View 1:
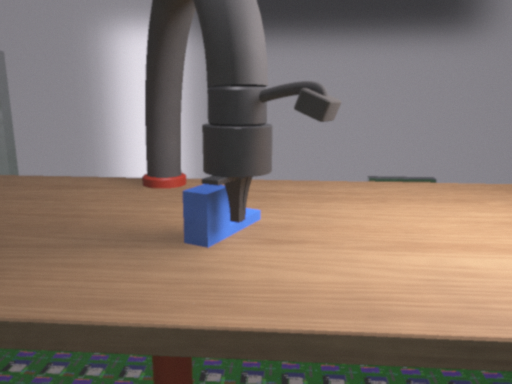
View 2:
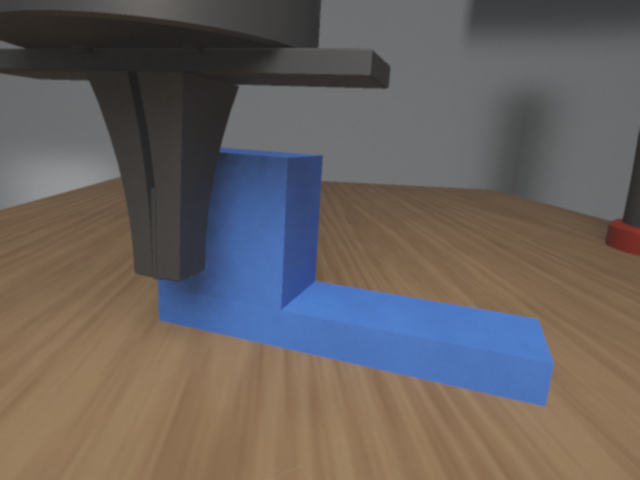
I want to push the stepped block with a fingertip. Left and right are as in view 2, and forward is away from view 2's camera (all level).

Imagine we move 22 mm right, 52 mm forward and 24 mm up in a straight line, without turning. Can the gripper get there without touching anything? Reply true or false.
false
